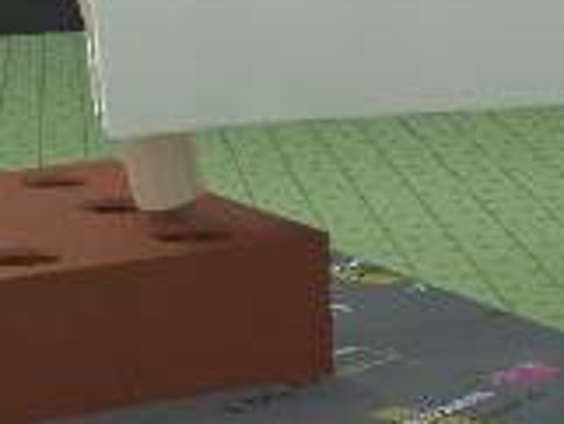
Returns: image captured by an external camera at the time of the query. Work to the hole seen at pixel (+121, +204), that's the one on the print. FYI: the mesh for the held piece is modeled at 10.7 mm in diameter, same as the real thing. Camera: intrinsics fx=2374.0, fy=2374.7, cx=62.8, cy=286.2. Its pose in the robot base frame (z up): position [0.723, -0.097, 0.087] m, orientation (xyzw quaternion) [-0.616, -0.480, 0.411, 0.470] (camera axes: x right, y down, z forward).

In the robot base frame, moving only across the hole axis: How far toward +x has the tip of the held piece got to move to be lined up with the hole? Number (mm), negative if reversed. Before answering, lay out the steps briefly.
Move to the right ≈ -7.9 mm, along [0.23, 0.97, 0.00]
Move away from the viewer ≈ 8.8 mm, along [-0.97, 0.23, 0.00]
x: -7.9 × 0.23 + 8.8 × -0.97 = -10.4 mm
=> -10.4
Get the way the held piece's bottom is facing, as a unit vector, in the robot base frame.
[-0.10, 0.24, -0.97]
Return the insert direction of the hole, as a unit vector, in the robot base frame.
[0.00, 0.00, -1.00]
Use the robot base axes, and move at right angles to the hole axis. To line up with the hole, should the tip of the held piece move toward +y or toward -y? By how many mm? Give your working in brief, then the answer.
Move to the right ≈ -7.9 mm, along [0.23, 0.97, 0.00]
Move away from the viewer ≈ 8.8 mm, along [-0.97, 0.23, 0.00]
y: -7.9 × 0.97 + 8.8 × 0.23 = -5.6 mm
=> -y, 5.6 mm
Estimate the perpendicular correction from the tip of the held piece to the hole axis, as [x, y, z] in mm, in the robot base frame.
[-10.4, -5.7, 0.0]
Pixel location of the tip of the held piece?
(174, 206)
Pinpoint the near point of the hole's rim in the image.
(121, 211)
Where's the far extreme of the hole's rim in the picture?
(121, 198)
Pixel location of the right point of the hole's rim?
(158, 203)
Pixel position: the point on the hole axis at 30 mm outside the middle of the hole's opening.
(111, 8)
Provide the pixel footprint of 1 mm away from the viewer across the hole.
1.2
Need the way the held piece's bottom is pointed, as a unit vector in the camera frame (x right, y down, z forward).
[0.27, 0.90, 0.35]
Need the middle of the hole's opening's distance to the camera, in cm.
36.3 cm
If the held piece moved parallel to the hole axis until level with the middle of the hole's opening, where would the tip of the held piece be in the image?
(174, 213)
